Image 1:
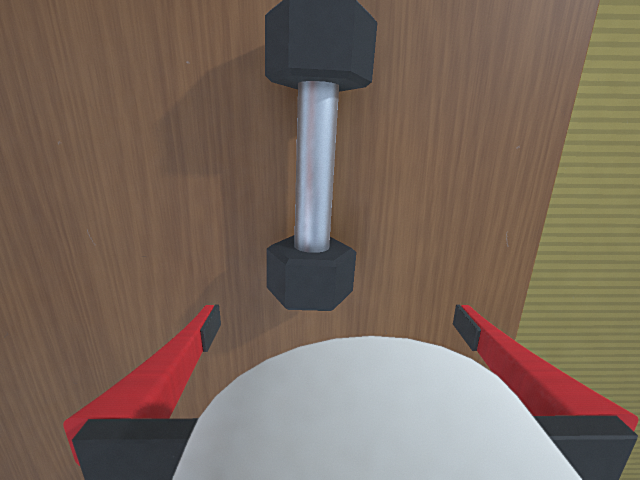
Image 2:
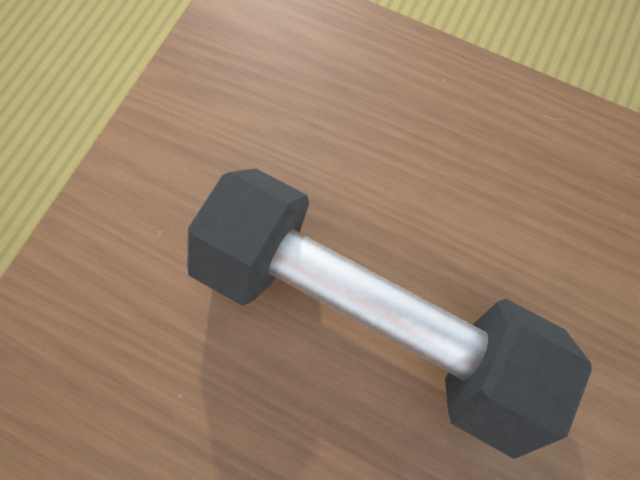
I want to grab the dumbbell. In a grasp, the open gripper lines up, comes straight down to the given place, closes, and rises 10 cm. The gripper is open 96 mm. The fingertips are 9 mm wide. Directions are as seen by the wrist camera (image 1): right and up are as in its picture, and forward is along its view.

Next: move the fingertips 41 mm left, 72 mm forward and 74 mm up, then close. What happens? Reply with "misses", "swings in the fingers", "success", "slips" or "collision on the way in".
success

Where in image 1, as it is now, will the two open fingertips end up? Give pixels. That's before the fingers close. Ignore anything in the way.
(193, 172) and (342, 173)

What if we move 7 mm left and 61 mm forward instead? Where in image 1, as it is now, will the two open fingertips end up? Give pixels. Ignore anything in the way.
(241, 289) and (398, 290)

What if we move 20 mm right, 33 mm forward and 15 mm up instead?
(279, 269) and (464, 270)
